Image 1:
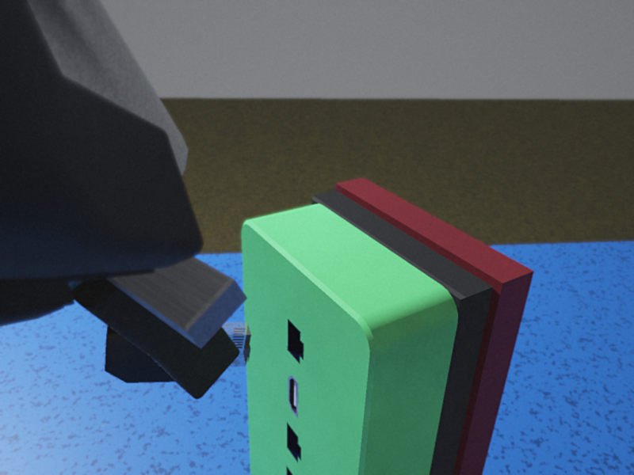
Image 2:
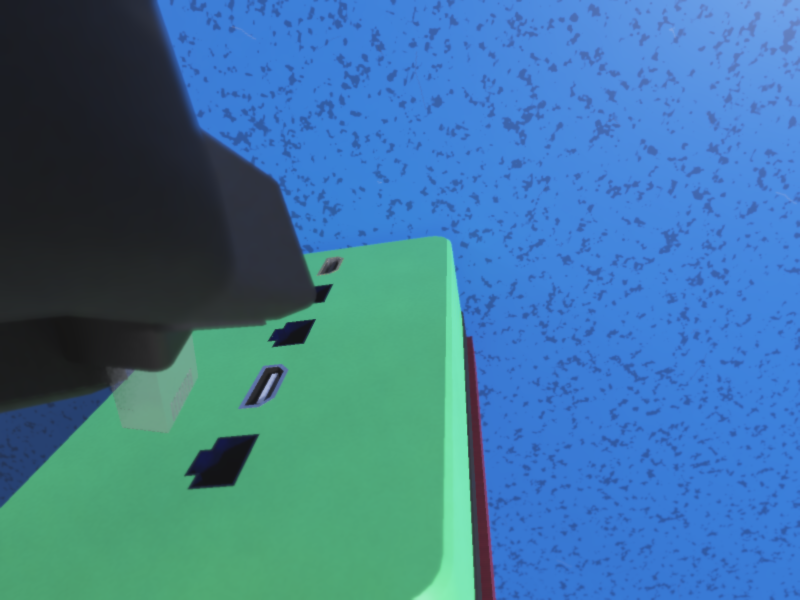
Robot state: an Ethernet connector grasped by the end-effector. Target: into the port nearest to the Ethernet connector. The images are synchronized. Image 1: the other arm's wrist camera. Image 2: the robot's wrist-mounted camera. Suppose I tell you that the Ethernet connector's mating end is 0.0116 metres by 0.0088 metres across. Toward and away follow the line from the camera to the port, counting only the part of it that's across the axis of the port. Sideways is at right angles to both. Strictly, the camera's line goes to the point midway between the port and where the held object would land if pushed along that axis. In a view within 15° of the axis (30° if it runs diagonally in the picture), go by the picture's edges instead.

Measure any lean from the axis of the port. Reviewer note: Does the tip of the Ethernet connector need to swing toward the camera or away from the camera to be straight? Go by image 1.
The tip needs to swing 6° away from the camera.

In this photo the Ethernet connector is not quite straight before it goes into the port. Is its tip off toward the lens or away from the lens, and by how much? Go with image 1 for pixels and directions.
Toward the lens, 6°

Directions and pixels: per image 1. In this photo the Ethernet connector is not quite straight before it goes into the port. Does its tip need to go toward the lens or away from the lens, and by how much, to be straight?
Away from the lens, 6°

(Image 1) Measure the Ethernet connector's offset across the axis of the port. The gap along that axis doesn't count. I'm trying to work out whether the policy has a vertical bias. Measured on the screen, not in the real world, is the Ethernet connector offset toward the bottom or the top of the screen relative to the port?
Top

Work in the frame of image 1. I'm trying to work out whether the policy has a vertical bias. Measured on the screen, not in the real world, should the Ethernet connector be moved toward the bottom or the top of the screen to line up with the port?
Bottom

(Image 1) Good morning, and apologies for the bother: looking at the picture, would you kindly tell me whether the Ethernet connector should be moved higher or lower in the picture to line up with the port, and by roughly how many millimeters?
Lower, by 4.1 mm

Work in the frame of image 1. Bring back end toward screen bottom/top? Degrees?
Toward screen bottom, 19°

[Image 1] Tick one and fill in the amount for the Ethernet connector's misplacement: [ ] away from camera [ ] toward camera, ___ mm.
Toward camera, 6.0 mm
